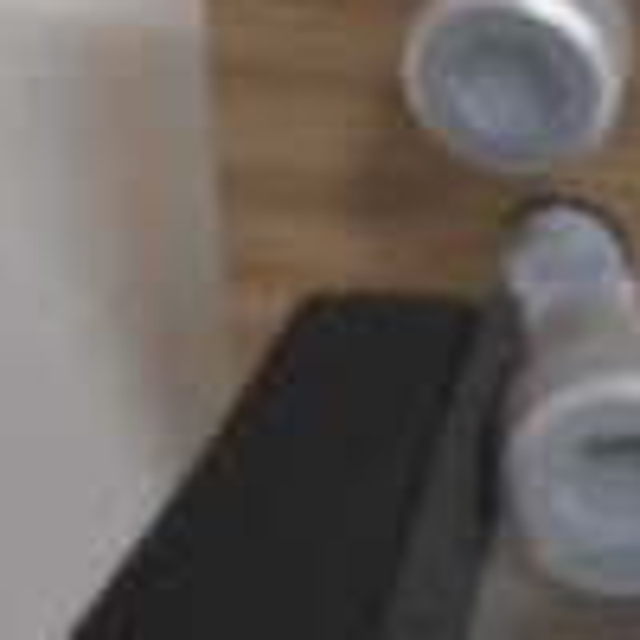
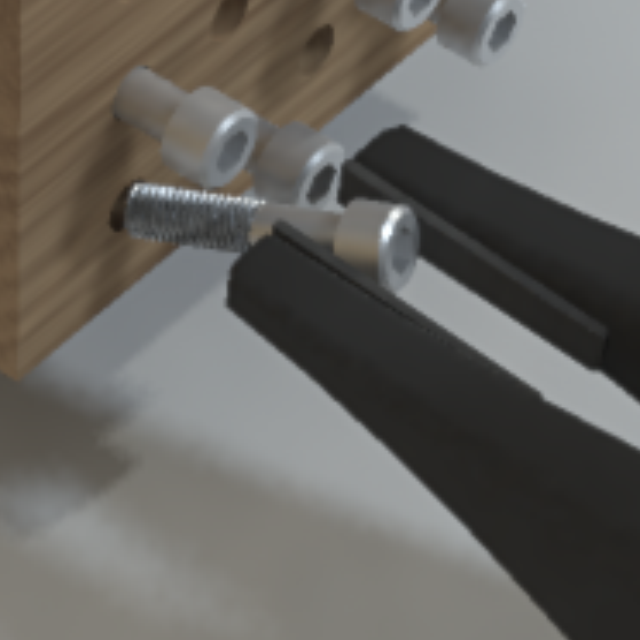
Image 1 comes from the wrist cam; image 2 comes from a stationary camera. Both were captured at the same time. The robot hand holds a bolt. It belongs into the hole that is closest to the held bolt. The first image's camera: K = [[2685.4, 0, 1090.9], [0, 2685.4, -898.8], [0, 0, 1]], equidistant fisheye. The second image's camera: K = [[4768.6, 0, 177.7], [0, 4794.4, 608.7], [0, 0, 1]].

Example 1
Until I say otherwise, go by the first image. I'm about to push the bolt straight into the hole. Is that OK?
No. Swing the bolt's rear end 9.1° to the left and 17.7° further from the camera, pivoting on its leading end. Then slide it straight in.
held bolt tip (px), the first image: [562, 262]
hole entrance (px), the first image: [565, 251]
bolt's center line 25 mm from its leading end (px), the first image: [621, 479]
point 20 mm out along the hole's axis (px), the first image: [473, 529]
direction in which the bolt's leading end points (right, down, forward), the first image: [-0.26, 0.13, 0.96]
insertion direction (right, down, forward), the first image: [-0.01, -0.10, 0.99]
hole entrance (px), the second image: [128, 205]
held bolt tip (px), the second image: [136, 209]
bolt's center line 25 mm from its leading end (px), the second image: [390, 249]
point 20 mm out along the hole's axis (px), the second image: [304, 311]
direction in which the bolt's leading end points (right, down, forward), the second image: [-0.88, -0.17, 0.44]
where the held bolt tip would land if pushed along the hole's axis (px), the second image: [128, 205]
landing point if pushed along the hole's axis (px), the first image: [565, 251]
